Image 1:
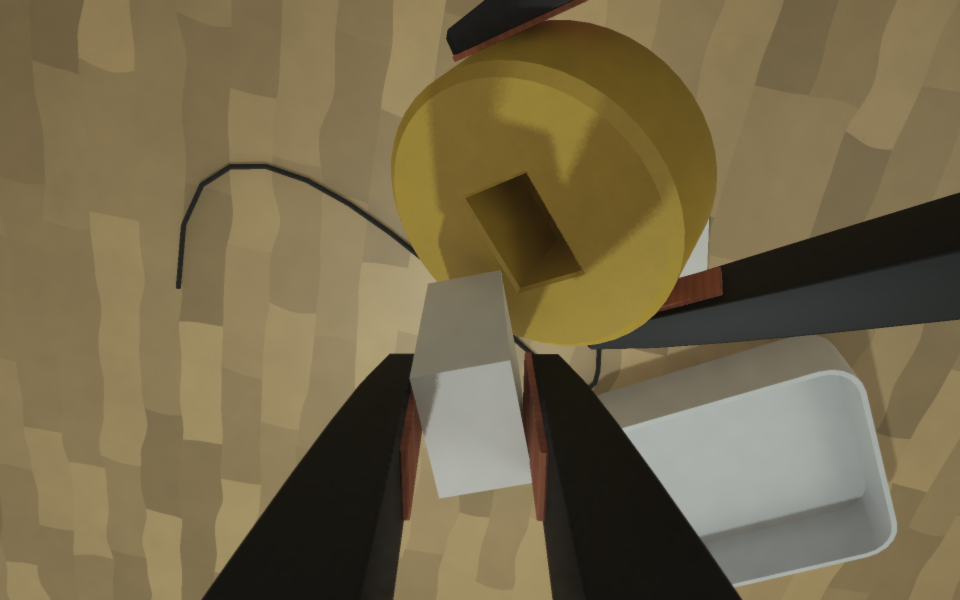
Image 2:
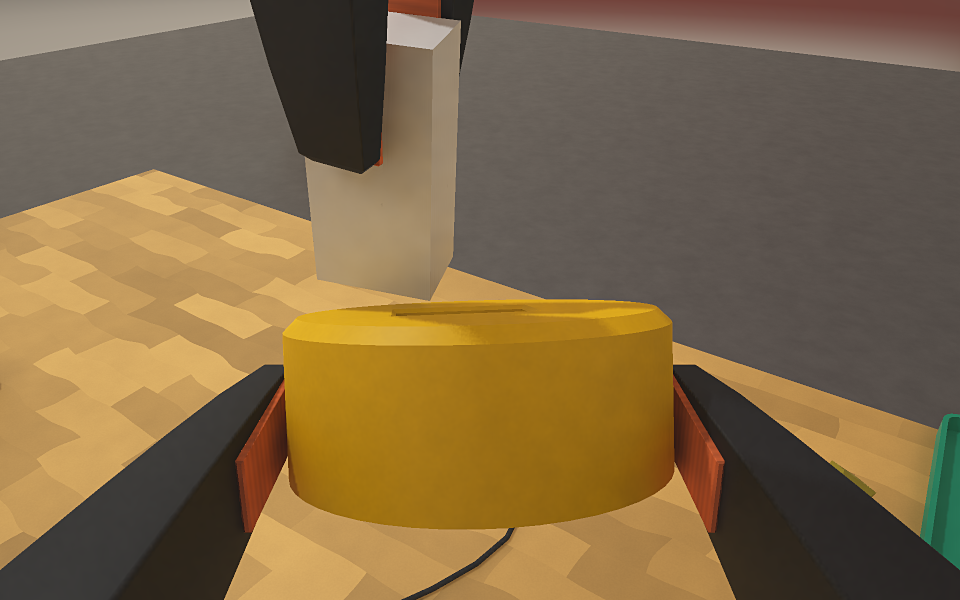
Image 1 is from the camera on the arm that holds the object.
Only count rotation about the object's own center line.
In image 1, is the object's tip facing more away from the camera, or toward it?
Away

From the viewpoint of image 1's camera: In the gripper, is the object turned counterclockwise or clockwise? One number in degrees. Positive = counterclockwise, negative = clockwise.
+11

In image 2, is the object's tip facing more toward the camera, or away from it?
Away
